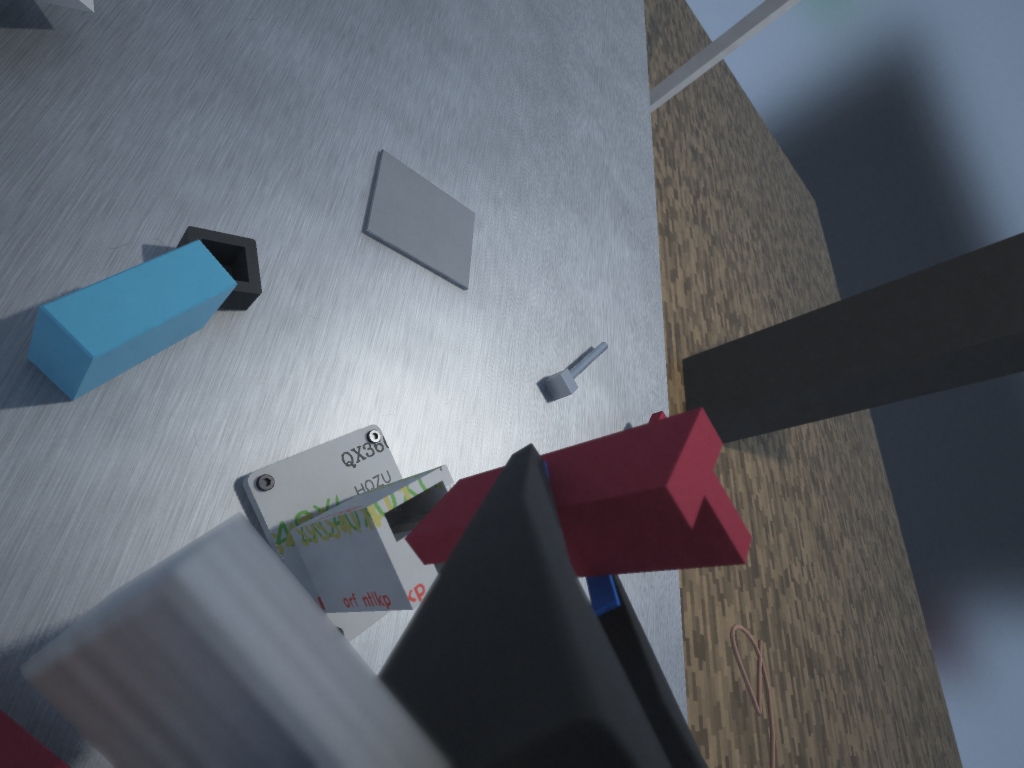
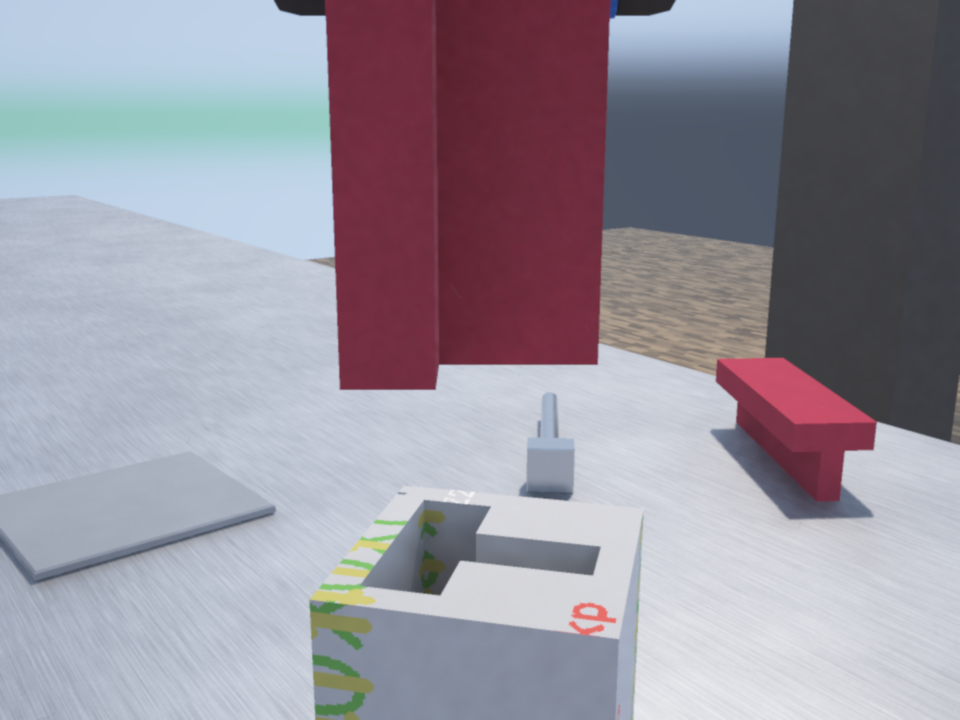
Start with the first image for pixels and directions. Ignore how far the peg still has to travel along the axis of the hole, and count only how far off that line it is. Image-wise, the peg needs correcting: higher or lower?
Higher
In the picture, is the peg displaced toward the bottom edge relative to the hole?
Yes
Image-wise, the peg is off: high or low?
Low
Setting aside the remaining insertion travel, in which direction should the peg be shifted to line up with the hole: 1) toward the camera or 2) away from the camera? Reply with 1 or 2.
2
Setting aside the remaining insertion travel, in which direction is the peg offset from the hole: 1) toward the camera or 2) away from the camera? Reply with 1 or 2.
1
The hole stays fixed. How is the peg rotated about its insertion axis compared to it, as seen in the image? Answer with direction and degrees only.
counterclockwise 14 degrees
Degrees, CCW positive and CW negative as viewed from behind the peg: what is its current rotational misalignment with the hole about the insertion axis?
14°
